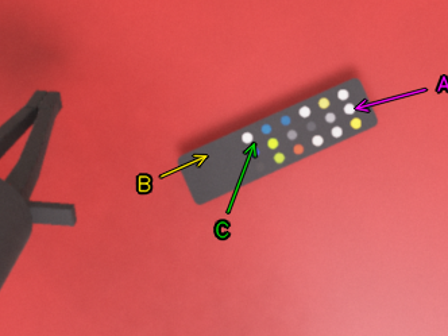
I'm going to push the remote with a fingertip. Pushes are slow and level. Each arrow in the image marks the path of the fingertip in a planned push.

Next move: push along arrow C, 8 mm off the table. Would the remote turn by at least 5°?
Yes.
